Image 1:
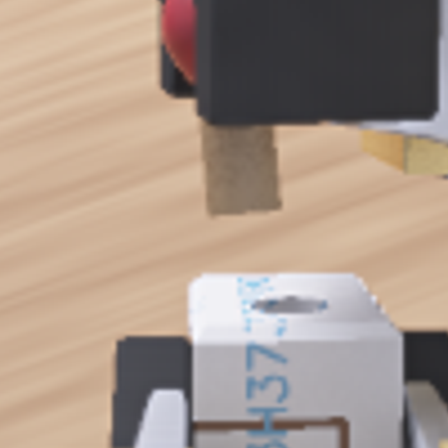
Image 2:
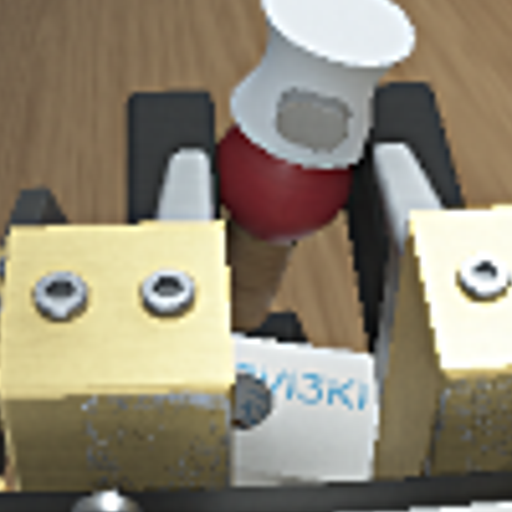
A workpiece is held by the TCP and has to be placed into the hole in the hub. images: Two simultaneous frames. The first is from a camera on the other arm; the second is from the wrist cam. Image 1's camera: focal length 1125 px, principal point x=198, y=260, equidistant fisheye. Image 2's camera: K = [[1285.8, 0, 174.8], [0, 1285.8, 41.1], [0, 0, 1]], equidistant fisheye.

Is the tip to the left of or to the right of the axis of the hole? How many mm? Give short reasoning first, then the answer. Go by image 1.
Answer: Tip at x=244, y=213, hole at x=289, y=305
Gap along the axis ≈ 10.7 mm
Pushed straight in, it lands at x=246, y=310
Its miss has a component of 43.5 px to the left
Scale that way ≈ 9.09 px/mm
Offset = 43.5 / 9.09 = 4.8 mm
Answer: 4.8 mm left
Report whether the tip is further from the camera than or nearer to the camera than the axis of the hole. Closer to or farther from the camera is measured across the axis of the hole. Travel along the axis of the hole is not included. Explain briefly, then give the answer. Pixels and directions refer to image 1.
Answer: Image 1: tip at x=244, y=213, hole at x=289, y=305
Image 2: tip at x=233, y=306, hole at x=236, y=399
Let g be the gap along the axis, d the offset away from image 1's camera, and s the offset to the right in image 1
s ≈ -4.8 mm
In image 1 it looks 9.8 mm out along the axis: 0.97 g + 0.23 d = 9.8
In image 2 it looks -2.1 mm across the axis (right is positive): 1.0 d - 0.07 s = -2.1
Solving: g = 10.7 mm, d = -2.4 mm
Answer: nearer
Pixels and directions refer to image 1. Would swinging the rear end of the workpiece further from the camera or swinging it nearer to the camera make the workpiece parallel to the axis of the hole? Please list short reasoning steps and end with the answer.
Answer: If it were straight, the workpiece would be seen about 81° from end-on
It's seen about 90° from end-on
Its rear end leans 90 - 81 = 9° further from the camera, so its tip points nearer to the camera
Answer: nearer
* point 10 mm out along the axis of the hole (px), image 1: x=289, y=216
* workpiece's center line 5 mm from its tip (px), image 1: x=240, y=167
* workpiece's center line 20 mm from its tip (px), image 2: x=281, y=175
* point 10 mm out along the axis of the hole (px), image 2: x=245, y=345
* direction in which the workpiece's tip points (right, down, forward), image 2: [-0.22, 0.80, 0.56]
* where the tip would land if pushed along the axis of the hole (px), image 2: x=224, y=364
